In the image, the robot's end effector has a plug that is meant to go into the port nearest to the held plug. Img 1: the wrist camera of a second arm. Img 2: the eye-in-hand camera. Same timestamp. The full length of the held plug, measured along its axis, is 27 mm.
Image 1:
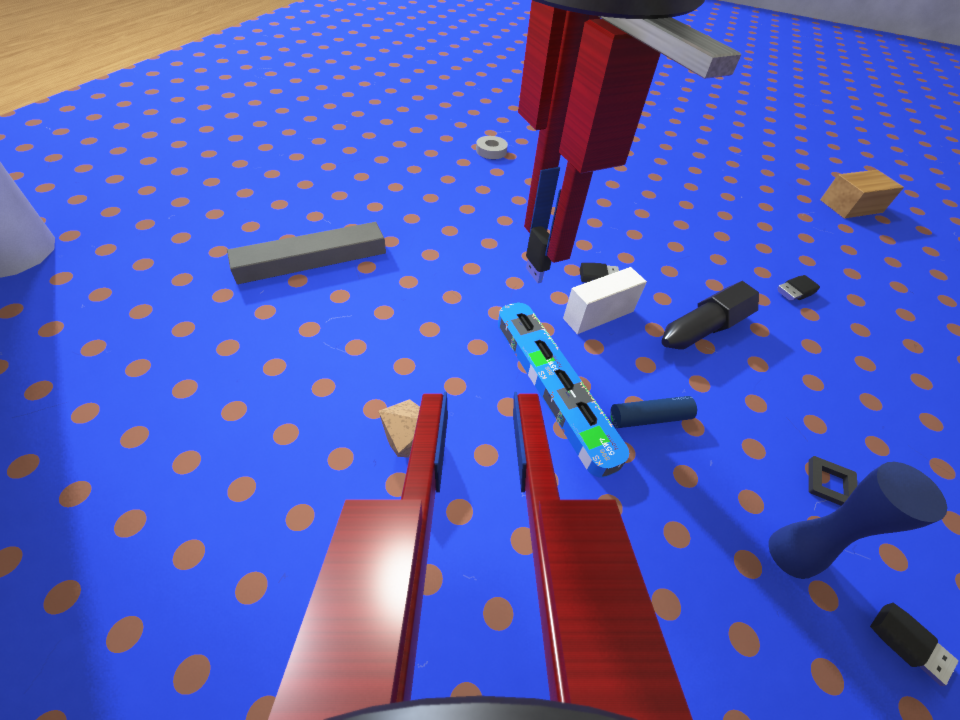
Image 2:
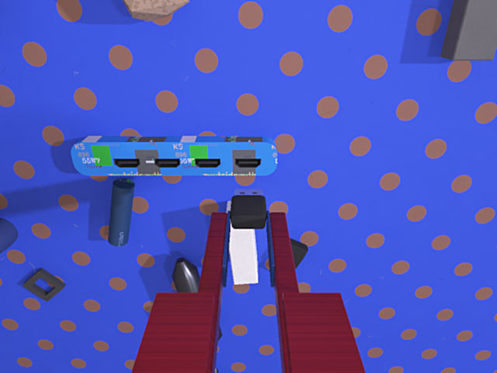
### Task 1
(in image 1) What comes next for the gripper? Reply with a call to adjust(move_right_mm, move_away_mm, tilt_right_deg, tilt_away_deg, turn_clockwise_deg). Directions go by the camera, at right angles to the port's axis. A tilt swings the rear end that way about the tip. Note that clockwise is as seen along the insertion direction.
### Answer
adjust(0.3, -0.1, 0, 0, 0)
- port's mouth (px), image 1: (525, 321)
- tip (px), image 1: (535, 275)
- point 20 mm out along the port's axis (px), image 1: (530, 298)
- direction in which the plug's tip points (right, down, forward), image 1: [-0.06, 0.63, 0.78]
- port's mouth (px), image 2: (248, 163)
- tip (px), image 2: (248, 193)
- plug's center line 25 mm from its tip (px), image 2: (248, 219)
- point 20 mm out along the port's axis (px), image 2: (248, 177)
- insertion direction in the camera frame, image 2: [0.00, -0.46, 0.89]
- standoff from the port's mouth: 37.6 mm
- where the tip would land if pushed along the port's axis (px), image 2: (248, 162)
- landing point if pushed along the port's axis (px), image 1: (525, 321)
